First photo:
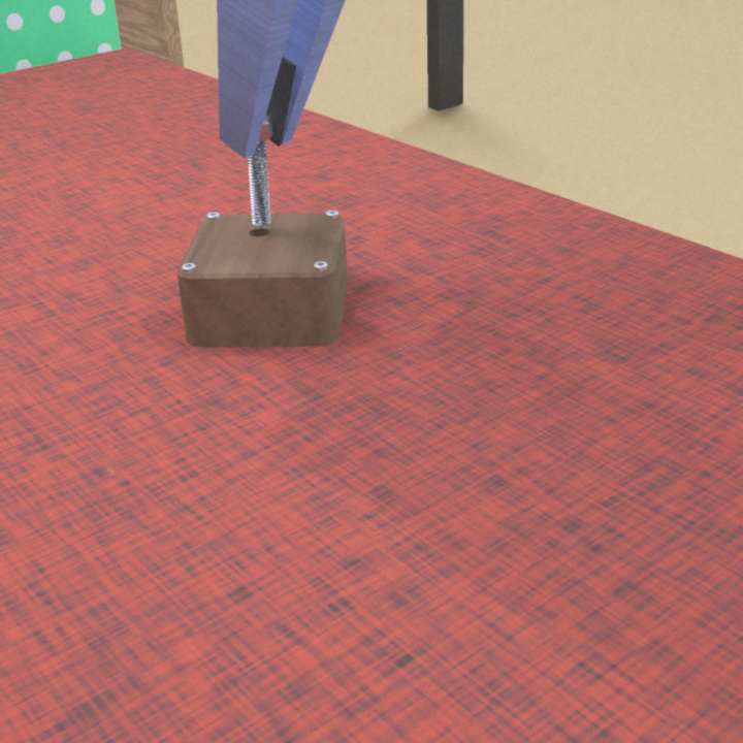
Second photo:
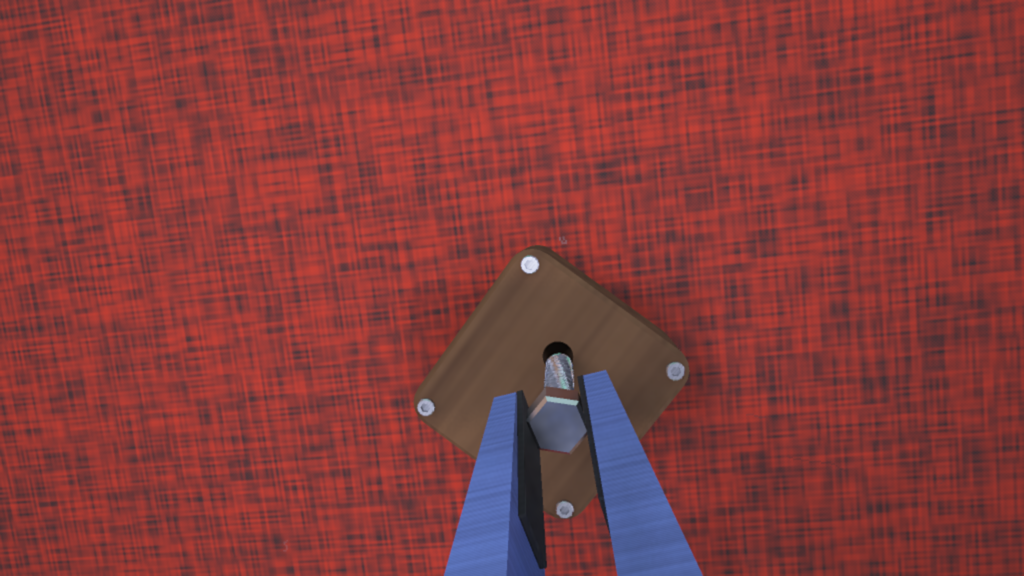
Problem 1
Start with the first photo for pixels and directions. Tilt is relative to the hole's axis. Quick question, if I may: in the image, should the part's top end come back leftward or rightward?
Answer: It should come back 2° leftward.
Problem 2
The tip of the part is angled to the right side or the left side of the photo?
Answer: It is angled to the left side.
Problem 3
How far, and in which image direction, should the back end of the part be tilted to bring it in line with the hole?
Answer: 2° to the left
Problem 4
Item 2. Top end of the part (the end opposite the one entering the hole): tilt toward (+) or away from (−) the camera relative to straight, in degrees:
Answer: 2°
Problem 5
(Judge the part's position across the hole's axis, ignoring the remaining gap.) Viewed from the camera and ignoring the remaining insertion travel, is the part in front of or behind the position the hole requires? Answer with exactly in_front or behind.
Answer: in_front
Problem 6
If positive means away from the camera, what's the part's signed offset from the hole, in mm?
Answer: -1 mm
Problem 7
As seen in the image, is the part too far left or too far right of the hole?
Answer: Too far right
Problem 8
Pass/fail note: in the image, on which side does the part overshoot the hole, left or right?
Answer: Right
